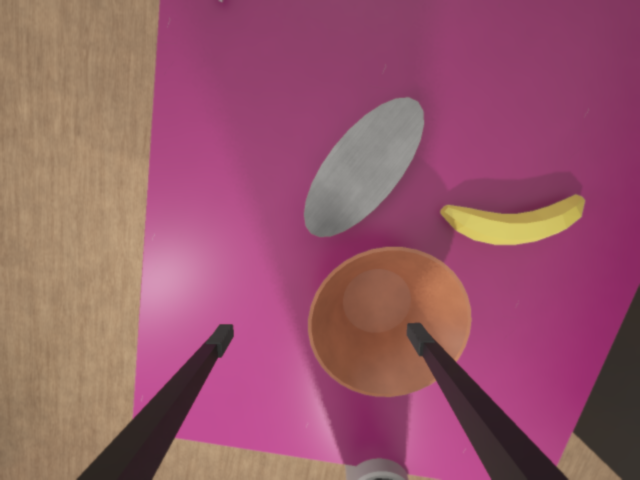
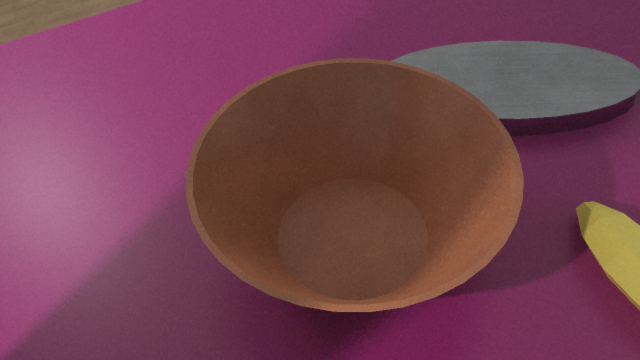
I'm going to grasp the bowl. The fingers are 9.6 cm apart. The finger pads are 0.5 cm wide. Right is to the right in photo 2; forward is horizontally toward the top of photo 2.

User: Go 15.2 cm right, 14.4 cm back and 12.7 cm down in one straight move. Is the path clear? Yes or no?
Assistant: Yes
